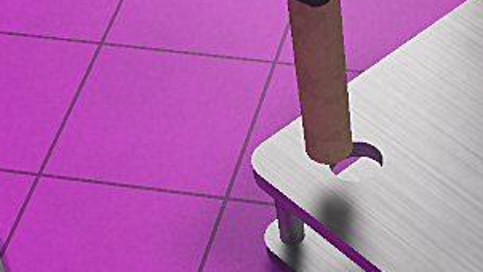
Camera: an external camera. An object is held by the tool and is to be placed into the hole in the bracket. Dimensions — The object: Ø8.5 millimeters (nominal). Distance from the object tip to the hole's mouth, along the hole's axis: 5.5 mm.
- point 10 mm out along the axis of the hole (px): [352, 122]
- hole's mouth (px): [356, 161]
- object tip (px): [329, 147]
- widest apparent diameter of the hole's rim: 54 px
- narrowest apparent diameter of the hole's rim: 40 px
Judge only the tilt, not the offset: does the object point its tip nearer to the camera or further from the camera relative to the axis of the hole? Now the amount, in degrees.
0°
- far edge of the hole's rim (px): [354, 141]
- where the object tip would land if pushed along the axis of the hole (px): [331, 168]
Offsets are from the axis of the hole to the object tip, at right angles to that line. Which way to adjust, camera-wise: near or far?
Far.
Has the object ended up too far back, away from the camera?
No
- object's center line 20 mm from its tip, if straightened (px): [320, 64]
